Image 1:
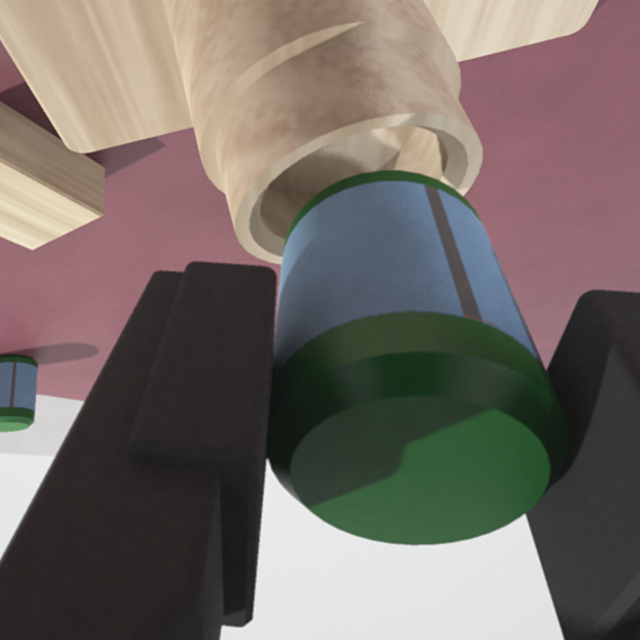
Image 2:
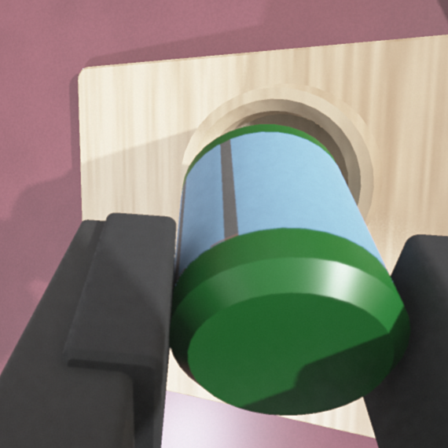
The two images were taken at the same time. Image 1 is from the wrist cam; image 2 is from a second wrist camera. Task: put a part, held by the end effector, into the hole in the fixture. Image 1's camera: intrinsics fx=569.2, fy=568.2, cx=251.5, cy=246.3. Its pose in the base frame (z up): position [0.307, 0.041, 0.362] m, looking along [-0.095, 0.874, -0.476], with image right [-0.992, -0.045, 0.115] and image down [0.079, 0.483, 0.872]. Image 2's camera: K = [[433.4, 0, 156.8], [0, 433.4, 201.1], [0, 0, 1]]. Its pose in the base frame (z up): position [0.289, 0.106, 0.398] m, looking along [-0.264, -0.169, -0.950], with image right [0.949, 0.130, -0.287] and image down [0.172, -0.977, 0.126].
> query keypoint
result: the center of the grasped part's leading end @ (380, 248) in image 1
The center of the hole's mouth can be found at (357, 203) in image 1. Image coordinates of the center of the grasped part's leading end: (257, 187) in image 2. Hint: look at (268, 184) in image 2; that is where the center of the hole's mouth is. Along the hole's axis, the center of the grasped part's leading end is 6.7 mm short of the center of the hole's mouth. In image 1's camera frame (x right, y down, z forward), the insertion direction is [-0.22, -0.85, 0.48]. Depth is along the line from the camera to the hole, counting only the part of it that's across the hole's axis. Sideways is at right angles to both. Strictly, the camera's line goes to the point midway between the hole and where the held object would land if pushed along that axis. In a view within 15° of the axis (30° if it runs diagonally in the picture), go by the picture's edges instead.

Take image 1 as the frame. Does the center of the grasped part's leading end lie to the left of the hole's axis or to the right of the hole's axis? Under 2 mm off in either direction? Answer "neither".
neither
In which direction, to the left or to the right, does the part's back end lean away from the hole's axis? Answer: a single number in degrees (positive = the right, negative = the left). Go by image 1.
-7.3
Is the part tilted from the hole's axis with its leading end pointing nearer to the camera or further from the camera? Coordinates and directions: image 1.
further
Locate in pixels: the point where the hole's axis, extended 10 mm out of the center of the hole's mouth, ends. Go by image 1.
(385, 274)
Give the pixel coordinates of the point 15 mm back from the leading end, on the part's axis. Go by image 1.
(394, 338)
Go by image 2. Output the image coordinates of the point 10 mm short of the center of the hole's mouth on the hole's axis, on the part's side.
(257, 190)
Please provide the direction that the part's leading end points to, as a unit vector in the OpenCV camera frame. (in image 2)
[0.10, -0.57, 0.82]
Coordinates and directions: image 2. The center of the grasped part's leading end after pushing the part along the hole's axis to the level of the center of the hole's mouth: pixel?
(265, 183)
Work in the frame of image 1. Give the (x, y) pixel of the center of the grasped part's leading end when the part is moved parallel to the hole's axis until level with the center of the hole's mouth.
(362, 202)
